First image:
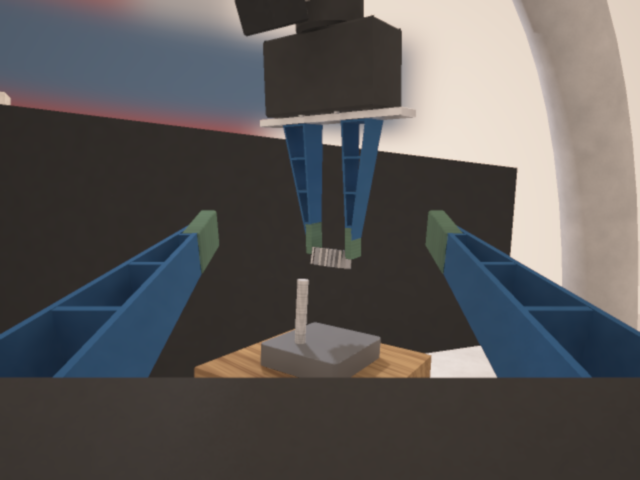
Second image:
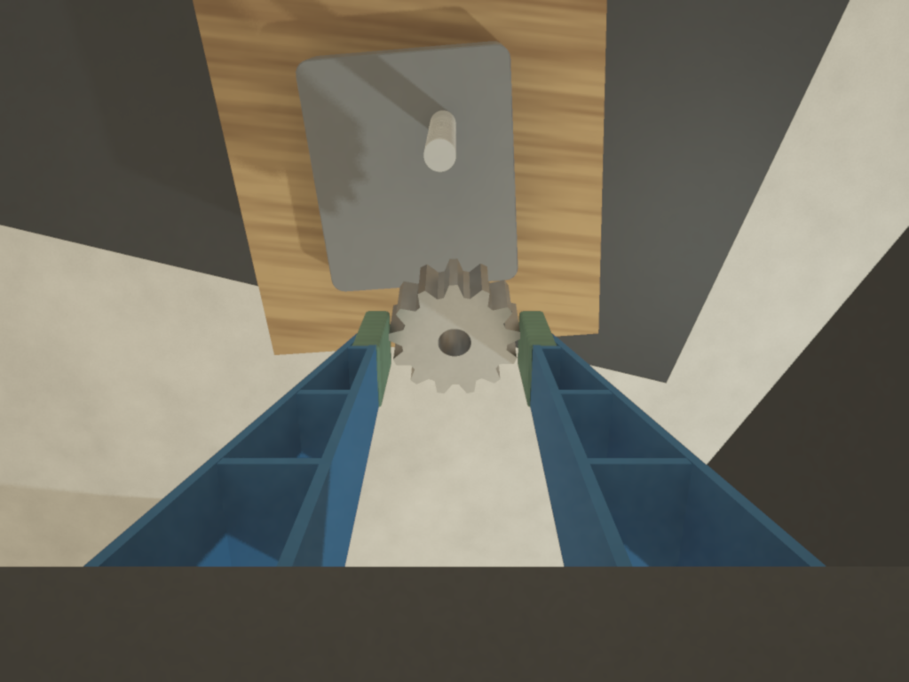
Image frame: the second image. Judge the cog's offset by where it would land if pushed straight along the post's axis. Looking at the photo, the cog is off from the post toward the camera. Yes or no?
No
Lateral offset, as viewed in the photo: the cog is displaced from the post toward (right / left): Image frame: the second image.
Right
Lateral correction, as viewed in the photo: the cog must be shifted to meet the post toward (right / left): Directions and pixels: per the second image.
Left
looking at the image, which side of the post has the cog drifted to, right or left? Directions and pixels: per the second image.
right
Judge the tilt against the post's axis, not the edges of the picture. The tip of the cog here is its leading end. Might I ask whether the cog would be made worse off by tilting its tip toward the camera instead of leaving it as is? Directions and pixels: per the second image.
Yes
